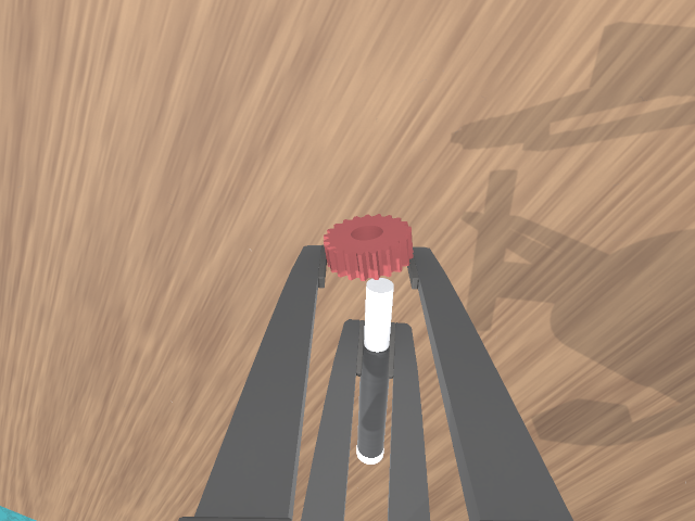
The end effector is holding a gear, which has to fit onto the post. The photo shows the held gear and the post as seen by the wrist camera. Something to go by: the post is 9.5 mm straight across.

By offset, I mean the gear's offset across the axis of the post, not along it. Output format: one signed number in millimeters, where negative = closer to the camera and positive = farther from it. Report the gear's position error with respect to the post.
-2.6

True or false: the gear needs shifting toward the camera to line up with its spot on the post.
False

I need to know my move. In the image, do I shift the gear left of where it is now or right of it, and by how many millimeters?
Right of it, 3.8 mm

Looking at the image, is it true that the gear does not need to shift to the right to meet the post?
No

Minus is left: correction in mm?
3.8 mm

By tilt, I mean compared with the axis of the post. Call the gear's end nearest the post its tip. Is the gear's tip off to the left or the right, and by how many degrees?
The right, 8°
